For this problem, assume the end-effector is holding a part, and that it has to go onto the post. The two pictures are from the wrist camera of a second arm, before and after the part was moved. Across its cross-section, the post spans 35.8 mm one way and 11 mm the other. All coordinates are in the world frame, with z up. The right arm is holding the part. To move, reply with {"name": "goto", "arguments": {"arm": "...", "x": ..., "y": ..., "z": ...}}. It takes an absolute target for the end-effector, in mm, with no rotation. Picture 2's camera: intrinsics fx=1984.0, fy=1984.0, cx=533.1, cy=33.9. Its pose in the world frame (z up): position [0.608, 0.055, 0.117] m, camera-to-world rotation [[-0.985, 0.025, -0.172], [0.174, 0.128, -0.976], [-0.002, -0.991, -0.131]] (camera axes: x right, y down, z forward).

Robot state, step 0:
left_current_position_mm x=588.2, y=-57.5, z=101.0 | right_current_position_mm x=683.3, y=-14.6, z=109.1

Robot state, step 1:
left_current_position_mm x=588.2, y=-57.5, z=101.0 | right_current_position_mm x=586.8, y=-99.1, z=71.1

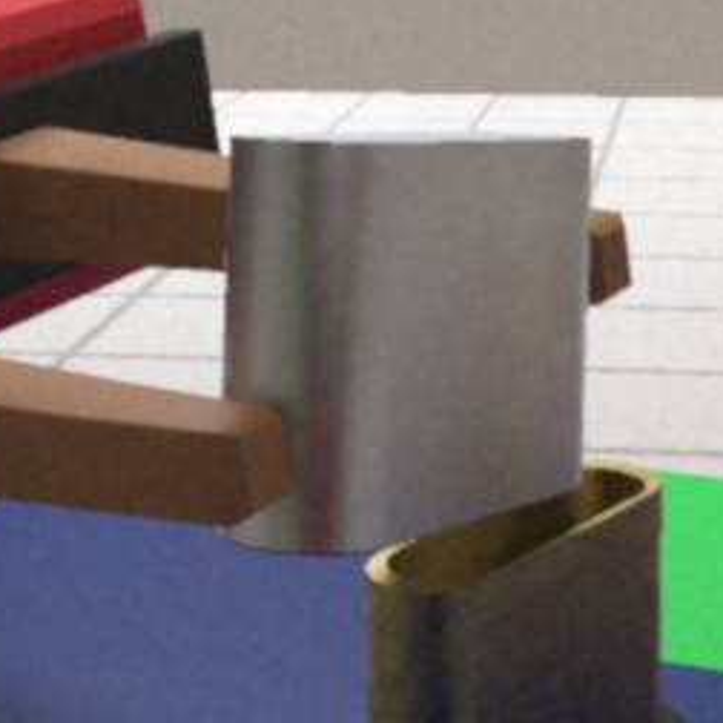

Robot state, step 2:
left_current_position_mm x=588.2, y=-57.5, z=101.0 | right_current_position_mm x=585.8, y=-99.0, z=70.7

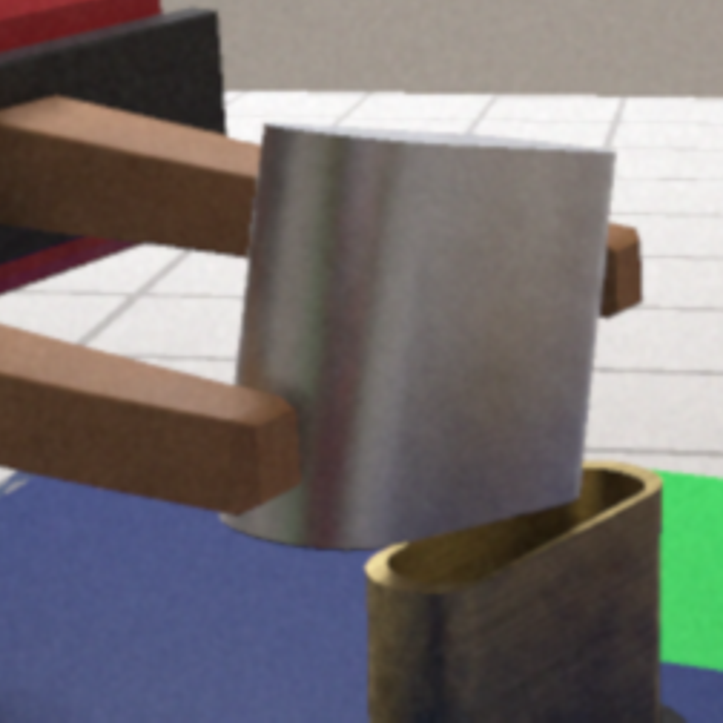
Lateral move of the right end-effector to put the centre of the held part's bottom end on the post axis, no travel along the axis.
{"name": "goto", "arguments": {"arm": "right", "x": 574.7, "y": -109.8, "z": 70.7}}
